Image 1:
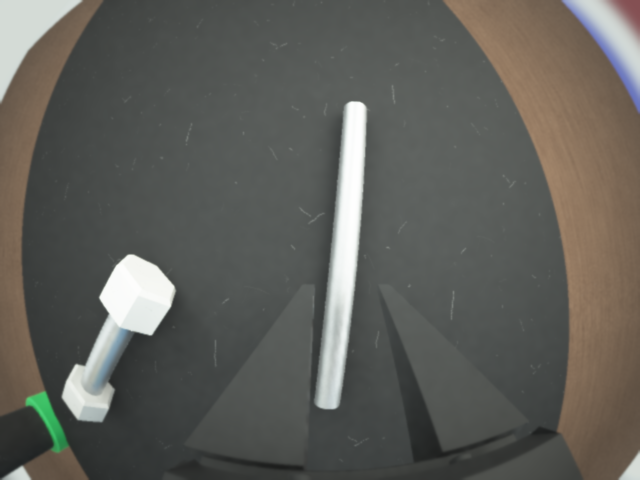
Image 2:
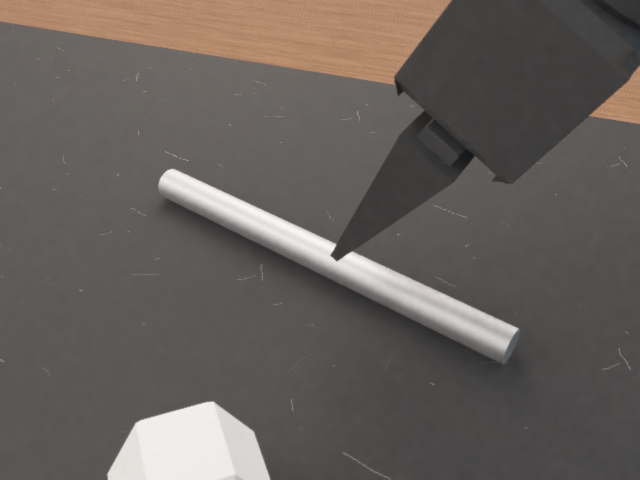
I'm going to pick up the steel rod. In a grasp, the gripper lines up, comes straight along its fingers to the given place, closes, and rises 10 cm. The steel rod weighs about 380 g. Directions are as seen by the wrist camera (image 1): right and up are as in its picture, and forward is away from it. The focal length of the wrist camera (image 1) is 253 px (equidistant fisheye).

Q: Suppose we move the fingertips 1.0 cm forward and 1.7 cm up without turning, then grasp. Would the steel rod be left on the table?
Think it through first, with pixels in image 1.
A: Open fingertips: (314, 253) and (373, 254)
Their height above the table: 2.5 cm
Way in: clear.
Between the pads: nothing. They close 0.8 cm short of it.
Answer: Yes
